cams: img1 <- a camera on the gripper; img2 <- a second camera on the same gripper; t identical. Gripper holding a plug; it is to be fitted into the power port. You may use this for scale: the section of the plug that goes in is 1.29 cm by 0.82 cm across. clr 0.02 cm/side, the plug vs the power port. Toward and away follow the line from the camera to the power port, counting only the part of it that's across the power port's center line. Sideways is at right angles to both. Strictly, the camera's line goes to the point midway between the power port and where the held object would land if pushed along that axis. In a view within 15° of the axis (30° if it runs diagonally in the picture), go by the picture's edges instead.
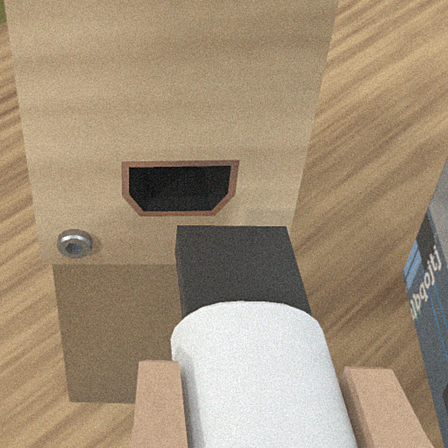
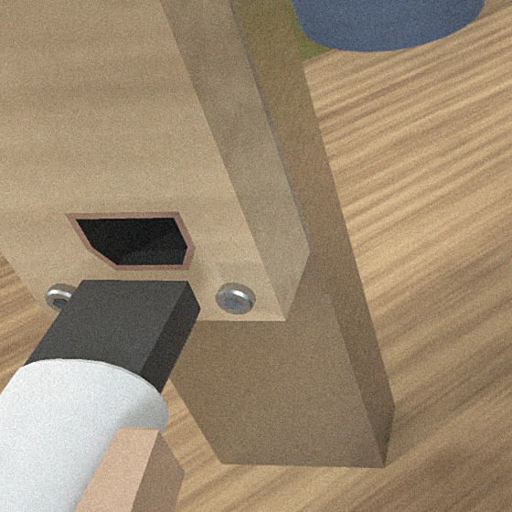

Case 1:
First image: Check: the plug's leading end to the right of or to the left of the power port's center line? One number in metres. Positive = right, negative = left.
0.0050
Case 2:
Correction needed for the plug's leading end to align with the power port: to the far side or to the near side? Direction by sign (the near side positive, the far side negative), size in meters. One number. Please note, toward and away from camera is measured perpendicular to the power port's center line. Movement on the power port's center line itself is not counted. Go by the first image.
0.0020
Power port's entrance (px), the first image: [178, 189]
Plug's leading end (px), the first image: [227, 246]
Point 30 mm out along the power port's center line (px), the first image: [205, 402]
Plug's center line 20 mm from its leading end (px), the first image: [257, 400]
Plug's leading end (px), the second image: [148, 301]
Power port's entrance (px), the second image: [137, 242]
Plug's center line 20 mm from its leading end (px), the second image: [56, 462]
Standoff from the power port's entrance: 0.0090 m
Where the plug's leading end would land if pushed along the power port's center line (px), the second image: [178, 248]
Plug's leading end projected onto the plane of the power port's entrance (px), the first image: [217, 195]
